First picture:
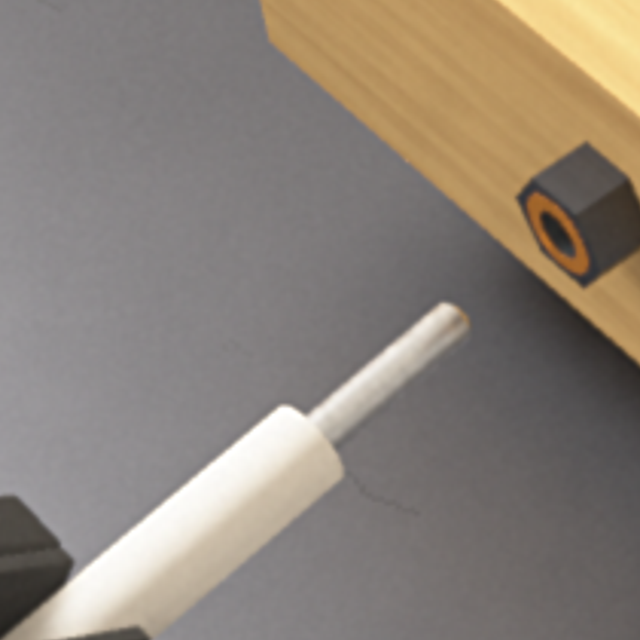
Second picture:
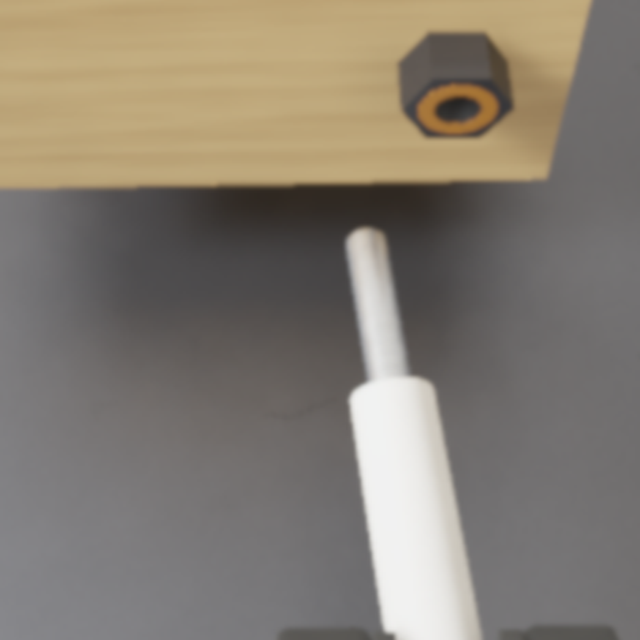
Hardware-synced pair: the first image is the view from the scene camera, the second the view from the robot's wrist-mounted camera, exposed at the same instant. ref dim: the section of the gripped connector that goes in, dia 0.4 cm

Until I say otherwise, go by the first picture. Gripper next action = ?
Swing the gripped connector's back end 5° up in the image and 4° farther from the camera, pivoting on its tip. Move the gripped connector 1 mm up in the image and 17 mm closer to the camera. Then push it straight in.

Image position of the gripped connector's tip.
[459, 317]

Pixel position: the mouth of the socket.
[557, 234]

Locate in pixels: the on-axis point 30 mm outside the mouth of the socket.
[267, 434]

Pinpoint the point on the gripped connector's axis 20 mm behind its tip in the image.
[293, 458]

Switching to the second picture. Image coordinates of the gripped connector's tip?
[364, 236]

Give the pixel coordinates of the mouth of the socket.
[457, 109]

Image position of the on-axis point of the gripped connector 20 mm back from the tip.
[395, 415]

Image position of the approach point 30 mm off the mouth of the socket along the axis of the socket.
[488, 399]

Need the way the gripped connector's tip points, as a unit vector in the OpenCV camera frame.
[-0.11, -0.79, 0.61]

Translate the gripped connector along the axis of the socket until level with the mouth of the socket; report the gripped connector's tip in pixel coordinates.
[363, 194]

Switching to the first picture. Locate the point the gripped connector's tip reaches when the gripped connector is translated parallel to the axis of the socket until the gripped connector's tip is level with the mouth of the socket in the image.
[506, 285]

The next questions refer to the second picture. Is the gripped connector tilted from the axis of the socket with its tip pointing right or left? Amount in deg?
6° left

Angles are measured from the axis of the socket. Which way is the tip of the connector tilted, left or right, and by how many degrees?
Left, 6 degrees
